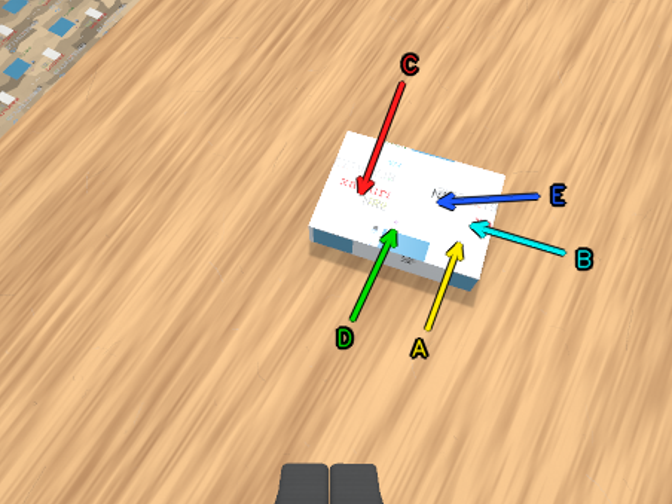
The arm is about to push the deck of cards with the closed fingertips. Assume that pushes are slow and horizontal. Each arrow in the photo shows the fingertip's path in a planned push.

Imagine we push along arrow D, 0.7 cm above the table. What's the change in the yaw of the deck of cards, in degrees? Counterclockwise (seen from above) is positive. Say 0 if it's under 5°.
0

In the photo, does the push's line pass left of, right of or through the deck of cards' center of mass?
Through it

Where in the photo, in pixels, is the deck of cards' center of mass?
[406, 208]

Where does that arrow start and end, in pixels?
From [352, 319] to [393, 232]
